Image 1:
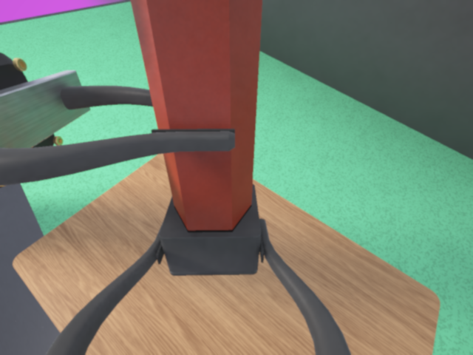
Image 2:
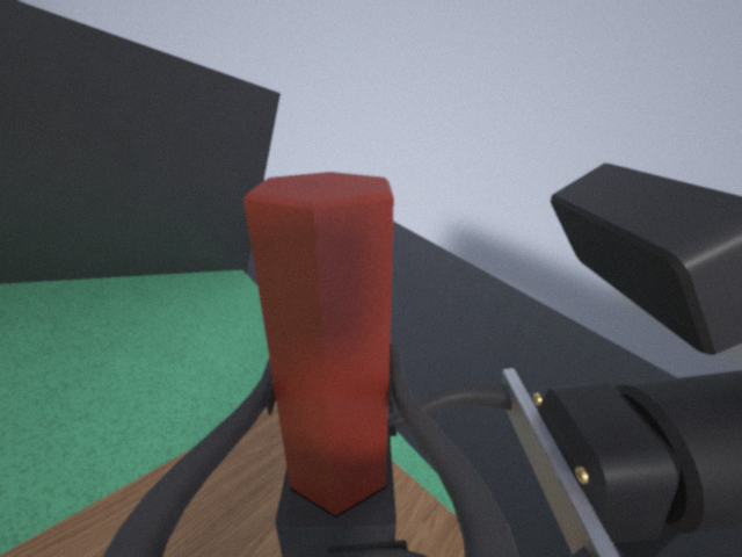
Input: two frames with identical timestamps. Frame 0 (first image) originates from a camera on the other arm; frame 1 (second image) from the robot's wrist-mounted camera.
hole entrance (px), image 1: x=213, y=206
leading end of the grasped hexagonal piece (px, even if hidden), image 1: x=212, y=205
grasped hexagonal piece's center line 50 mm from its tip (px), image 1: x=205, y=112
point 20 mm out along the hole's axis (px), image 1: x=210, y=175
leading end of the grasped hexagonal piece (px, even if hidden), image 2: x=339, y=463
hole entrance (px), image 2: x=339, y=463
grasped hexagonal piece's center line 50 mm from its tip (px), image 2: x=333, y=364
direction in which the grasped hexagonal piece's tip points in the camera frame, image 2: [0.00, 0.90, 0.44]
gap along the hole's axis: 0.2 mm
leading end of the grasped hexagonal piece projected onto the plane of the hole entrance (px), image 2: x=339, y=463
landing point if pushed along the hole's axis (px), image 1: x=213, y=206
